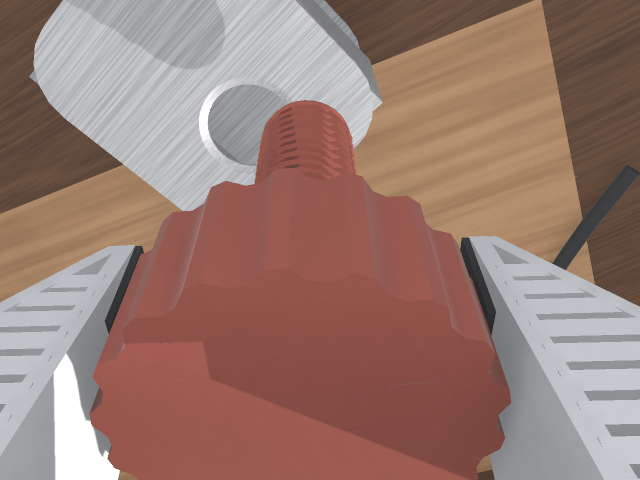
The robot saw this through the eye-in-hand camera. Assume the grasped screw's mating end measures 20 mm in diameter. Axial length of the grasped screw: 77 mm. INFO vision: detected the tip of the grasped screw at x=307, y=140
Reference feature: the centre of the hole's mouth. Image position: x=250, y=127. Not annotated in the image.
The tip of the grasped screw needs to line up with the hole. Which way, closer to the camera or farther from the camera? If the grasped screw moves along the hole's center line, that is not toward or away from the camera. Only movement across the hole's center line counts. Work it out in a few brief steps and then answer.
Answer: Leading end at x=307, y=140, hole at x=250, y=127
Gap along the axis ≈ 17.5 mm
Pushed straight in, it lands at x=307, y=113
Its miss has a component of 22.8 px closer to the camera
Scale that way ≈ 3.88 px/mm
Offset = 22.8 / 3.88 = 5.9 mm
=> farther
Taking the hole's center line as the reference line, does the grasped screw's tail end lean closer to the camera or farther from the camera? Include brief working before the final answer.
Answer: If it were straight, the grasped screw would be seen about 22° from end-on
It's seen about 26° from end-on
Its tail end leans 26 - 22 = 4° farther from the camera, so its leading end points closer to the camera
=> farther
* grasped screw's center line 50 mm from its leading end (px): x=303, y=285
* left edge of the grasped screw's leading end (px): x=266, y=135
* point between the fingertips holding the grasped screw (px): x=303, y=279
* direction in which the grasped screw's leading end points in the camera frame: [0.00, -0.59, 0.81]
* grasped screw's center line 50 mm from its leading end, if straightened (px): x=305, y=270
